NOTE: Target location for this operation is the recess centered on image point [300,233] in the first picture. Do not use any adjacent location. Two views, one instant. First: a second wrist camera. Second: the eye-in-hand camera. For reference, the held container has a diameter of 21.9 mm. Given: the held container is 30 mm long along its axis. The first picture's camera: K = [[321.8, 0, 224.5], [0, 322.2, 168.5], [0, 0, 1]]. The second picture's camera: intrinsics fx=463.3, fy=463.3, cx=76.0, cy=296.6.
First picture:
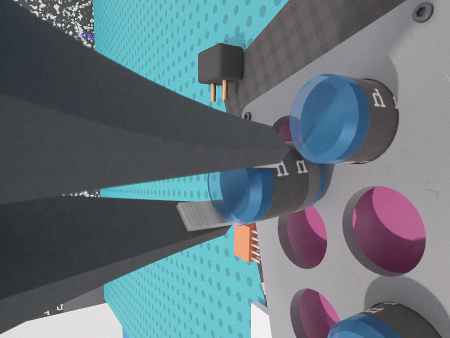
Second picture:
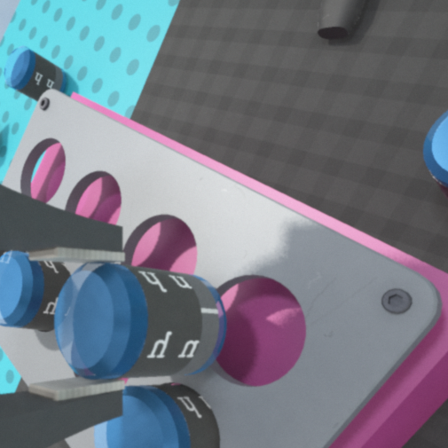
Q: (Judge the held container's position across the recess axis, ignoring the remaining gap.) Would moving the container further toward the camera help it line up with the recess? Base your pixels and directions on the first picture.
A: No
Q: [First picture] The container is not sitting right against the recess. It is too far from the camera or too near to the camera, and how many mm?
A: Too near to the camera, by 6 mm.
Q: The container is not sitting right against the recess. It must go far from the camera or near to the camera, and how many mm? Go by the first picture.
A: Far from the camera, by 6 mm.
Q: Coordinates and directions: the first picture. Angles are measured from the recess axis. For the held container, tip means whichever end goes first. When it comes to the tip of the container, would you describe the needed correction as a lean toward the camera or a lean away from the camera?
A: Toward
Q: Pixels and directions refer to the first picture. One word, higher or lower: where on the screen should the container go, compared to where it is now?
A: lower
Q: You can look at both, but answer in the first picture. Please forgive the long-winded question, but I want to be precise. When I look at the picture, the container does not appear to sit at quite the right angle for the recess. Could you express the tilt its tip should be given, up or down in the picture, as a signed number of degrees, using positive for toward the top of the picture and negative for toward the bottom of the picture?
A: -4.5°
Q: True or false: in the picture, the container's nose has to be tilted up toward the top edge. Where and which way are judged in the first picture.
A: False
